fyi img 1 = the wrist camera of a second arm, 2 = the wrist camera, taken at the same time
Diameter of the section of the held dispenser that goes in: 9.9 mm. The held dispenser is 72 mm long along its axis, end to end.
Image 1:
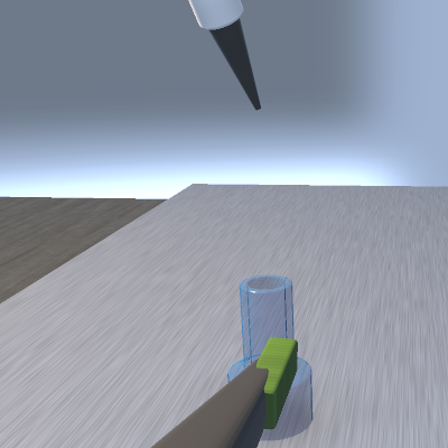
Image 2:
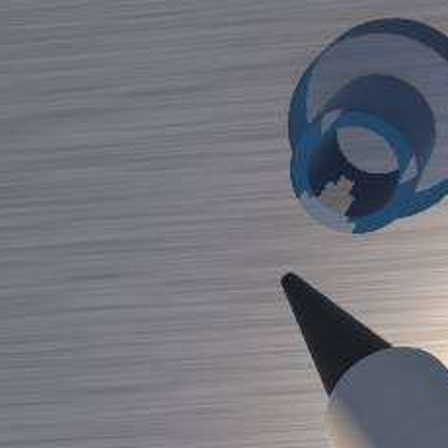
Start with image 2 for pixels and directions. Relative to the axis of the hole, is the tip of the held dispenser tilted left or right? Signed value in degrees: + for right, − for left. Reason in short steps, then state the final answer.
Tip at (289, 280)
30 mm back along its center line: (388, 407)
If it were straight, that would be at (236, 365)
The difference has a component of 145.3 px right
At about 10.42 px/mm, that's 145.3 / 10.42 = 13.9 mm
Its back end leans asin(13.9 / 30) = 28° that way, so its tip points left
=> -28
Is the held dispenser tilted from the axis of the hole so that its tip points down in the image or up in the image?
Up
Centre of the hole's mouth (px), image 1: (265, 283)
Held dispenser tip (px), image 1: (258, 108)
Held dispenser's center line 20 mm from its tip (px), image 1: (234, 50)
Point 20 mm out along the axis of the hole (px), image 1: (263, 226)
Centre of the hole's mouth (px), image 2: (352, 172)
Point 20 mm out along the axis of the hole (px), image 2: (332, 204)
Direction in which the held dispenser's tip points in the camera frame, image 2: [-0.37, -0.43, 0.83]
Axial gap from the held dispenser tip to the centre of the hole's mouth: 58.4 mm
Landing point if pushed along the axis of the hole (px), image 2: (358, 170)
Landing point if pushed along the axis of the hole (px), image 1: (265, 283)
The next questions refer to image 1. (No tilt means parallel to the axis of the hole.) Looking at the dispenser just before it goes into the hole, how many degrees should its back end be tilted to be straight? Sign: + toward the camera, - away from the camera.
-24°
